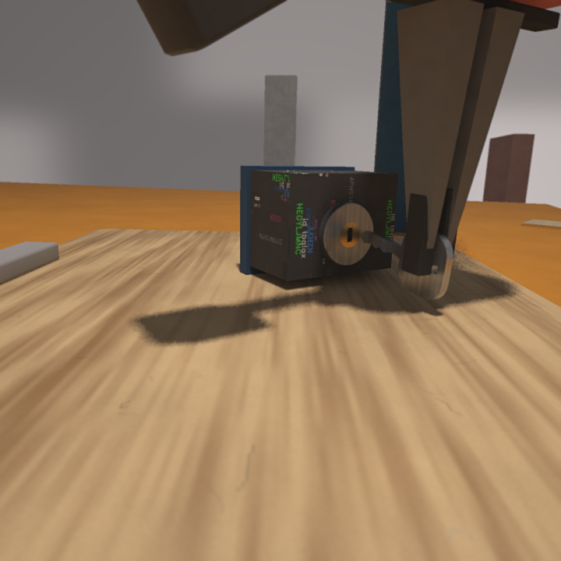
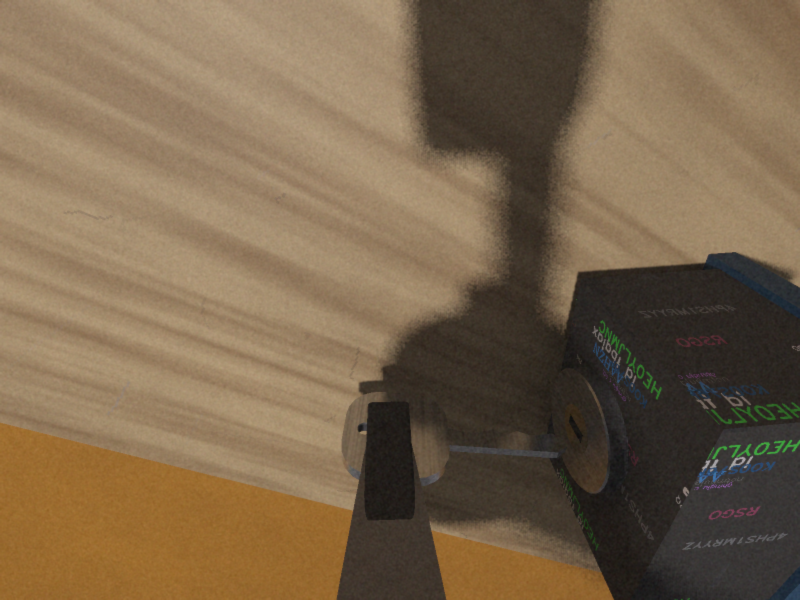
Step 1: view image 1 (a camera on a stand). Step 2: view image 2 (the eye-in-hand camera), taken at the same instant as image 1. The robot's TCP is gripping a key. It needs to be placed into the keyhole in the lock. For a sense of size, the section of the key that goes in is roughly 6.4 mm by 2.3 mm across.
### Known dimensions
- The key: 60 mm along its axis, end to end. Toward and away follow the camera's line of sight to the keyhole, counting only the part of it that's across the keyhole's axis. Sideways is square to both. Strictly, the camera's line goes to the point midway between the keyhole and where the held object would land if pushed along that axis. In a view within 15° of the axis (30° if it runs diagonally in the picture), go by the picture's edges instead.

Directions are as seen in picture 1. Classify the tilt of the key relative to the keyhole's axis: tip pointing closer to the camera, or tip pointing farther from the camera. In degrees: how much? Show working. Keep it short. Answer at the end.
Tip at (363, 235)
50 mm back along its center line: (430, 266)
If it were straight, that would be at (441, 252)
The difference has a component of 6.1 px closer to the camera
At about 1.63 px/mm, that's 6.1 / 1.63 = 3.7 mm
Its tail end leans asin(3.7 / 50) = 4° that way, so its tip points farther from the camera
=> farther, 4°
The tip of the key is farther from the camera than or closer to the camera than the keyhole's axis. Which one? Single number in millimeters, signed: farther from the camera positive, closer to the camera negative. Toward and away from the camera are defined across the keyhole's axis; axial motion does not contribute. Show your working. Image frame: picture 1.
Picture 1: tip at (363, 235), keyhole at (349, 234)
Picture 2: tip at (565, 446), keyhole at (575, 428)
Let g be the gap along the axis, d the offset away from picture 1's camera, and s the offset downward in picture 1
s ≈ -1.2 mm
In picture 1 it looks 6.4 mm out along the axis: 0.64 g + 0.77 d = 6.4
In picture 2 it looks 3.6 mm out along the axis: 0.92 g + 0.36 d + 0.17 s = 3.6
Solving: g = 1.3 mm, d = 7.2 mm
=> 7.2
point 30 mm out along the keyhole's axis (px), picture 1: (392, 244)
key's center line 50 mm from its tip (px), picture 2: (380, 433)
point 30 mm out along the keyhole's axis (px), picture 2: (461, 438)
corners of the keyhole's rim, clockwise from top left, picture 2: (570, 414), (583, 435), (580, 443), (568, 421)
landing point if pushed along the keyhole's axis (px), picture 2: (569, 445)
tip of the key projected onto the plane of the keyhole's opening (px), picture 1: (361, 234)
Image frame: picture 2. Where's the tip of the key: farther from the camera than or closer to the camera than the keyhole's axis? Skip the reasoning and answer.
farther
